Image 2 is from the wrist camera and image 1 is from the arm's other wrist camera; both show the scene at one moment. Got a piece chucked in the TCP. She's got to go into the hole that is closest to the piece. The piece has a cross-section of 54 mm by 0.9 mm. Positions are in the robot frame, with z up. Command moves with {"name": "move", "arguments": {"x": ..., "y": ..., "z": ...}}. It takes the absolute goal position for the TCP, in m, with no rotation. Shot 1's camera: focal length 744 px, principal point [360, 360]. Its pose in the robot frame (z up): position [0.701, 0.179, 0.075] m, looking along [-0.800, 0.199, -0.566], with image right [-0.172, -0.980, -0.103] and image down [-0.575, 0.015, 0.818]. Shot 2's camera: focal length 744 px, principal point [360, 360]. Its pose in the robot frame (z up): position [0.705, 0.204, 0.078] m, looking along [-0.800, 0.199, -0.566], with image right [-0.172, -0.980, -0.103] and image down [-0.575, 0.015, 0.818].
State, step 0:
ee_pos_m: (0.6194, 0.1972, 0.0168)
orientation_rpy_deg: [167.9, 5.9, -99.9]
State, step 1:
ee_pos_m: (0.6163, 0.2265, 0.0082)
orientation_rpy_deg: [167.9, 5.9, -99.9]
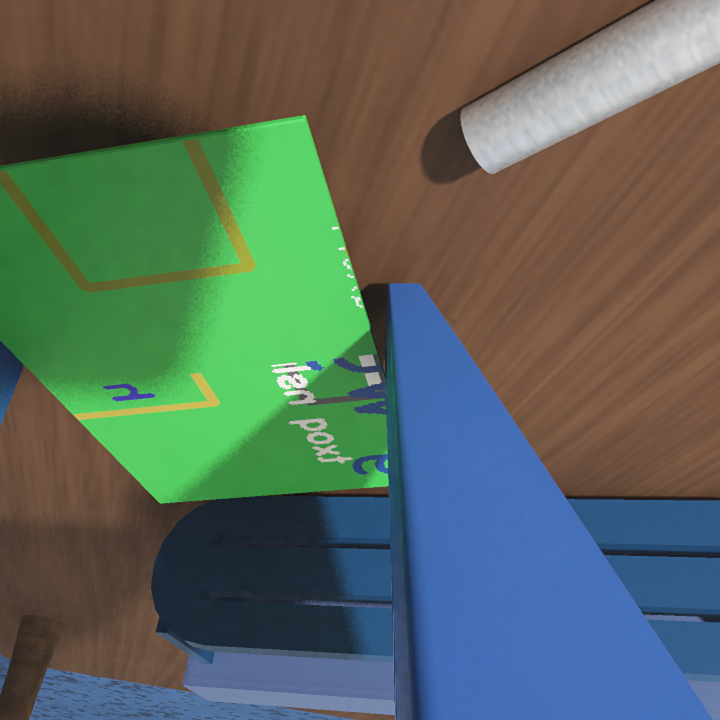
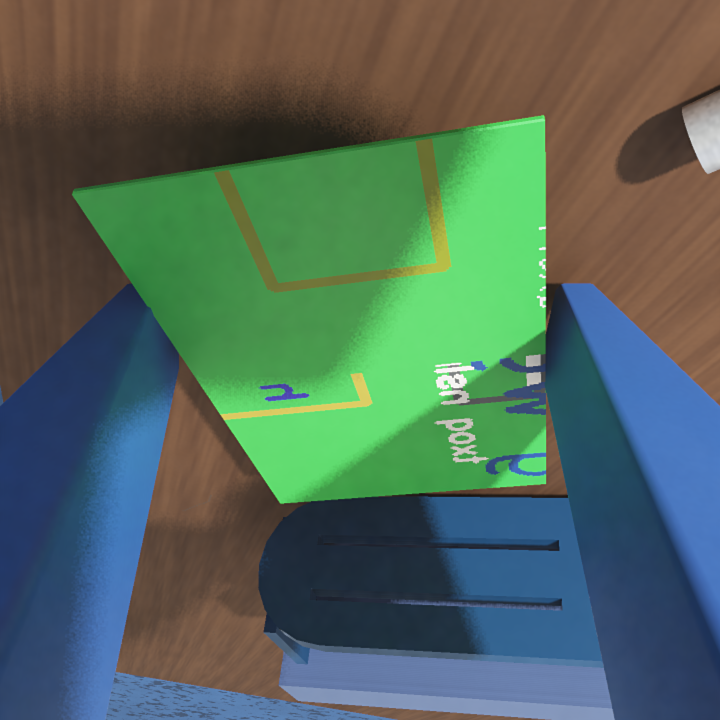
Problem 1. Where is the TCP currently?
(0.6163, 0.2265, 0.0082)

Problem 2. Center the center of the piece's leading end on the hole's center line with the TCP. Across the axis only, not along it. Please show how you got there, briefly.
Now at (0.6163, 0.2265, 0.0082)
Move by (0.0001, -0.0018, 0.0000)
x: 0.6163 + 0.0001 = 0.6164
y: 0.2265 - 0.0018 = 0.2247
z: 0.0082 + 0.0000 = 0.0082
So: {"name": "move", "arguments": {"x": 0.6164, "y": 0.2247, "z": 0.0082}}
